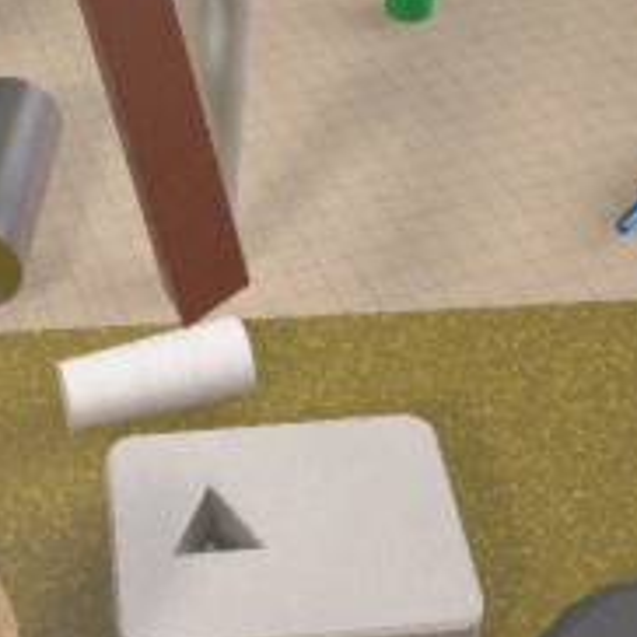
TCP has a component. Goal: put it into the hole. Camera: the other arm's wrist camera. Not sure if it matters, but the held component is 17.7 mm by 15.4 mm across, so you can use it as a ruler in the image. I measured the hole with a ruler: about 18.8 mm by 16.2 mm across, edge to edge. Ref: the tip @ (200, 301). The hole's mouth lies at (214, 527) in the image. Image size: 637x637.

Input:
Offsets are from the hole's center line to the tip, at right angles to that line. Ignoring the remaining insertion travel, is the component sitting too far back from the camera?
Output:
Yes.

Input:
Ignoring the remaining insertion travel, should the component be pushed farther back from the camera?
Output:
No.

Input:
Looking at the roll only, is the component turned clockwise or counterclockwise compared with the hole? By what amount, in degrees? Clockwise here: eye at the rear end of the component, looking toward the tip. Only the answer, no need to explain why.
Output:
Counterclockwise, 40.5 deg

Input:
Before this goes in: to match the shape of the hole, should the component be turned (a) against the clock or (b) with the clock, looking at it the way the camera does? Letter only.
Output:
b

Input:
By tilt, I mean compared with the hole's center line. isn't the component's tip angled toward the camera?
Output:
yes

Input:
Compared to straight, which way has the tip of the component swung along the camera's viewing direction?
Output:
Toward the camera

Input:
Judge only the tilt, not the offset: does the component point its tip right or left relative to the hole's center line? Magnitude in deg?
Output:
Right, 14.1 deg

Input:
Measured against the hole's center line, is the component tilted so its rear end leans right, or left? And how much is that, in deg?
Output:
Left, 14.1 deg
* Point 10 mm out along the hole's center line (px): (214, 496)
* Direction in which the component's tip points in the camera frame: [0.25, 0.90, 0.35]
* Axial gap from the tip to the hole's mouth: 48.8 mm
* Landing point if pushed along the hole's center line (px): (202, 465)
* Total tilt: 22.1 deg
